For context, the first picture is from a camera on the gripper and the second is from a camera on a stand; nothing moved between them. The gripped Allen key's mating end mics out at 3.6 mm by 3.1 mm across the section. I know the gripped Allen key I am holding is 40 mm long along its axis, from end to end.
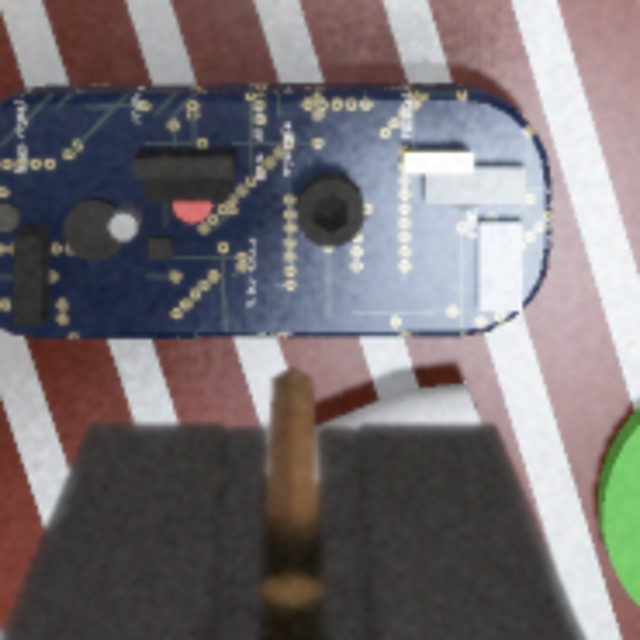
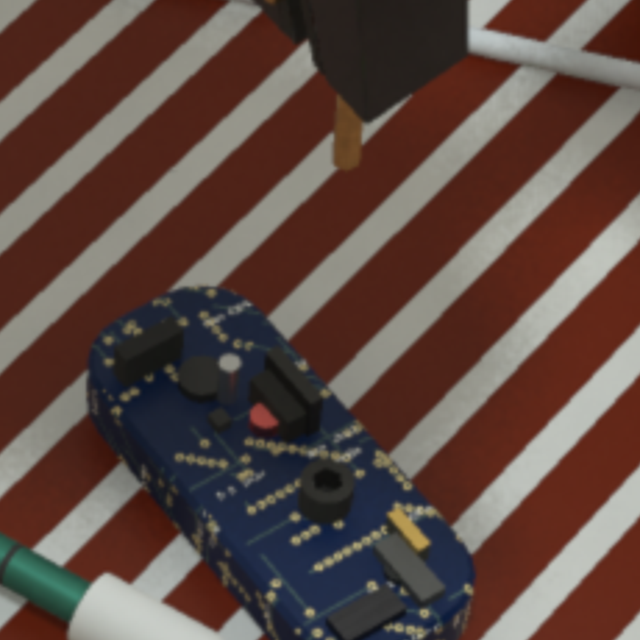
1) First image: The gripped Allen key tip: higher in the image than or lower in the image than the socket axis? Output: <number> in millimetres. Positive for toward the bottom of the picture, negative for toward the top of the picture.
1
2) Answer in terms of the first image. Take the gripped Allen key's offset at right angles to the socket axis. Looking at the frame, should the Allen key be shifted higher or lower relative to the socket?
Higher
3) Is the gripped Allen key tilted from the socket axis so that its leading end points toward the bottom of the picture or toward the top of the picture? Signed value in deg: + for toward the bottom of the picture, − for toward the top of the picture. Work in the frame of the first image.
-2
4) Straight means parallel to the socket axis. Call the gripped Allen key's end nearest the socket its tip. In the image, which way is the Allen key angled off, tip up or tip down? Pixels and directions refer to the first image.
Tip up
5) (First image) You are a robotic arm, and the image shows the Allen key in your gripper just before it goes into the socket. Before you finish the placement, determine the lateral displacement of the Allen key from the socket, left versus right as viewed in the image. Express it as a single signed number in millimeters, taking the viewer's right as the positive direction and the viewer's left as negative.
-3 mm
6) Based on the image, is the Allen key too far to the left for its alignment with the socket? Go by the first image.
Yes
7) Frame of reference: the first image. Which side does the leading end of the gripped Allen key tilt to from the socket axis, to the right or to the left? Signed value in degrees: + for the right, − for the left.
-1
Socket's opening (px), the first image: [330, 213]
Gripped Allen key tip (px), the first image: [292, 388]
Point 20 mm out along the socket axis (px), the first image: [332, 252]
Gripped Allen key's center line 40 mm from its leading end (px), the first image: [292, 636]
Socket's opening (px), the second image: [327, 480]
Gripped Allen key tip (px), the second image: [345, 160]
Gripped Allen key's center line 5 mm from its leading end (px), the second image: [348, 133]
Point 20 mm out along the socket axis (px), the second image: [339, 392]
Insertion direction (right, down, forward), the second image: [0.02, 0.50, 0.86]
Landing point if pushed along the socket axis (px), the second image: [307, 467]
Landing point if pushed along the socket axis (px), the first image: [300, 222]
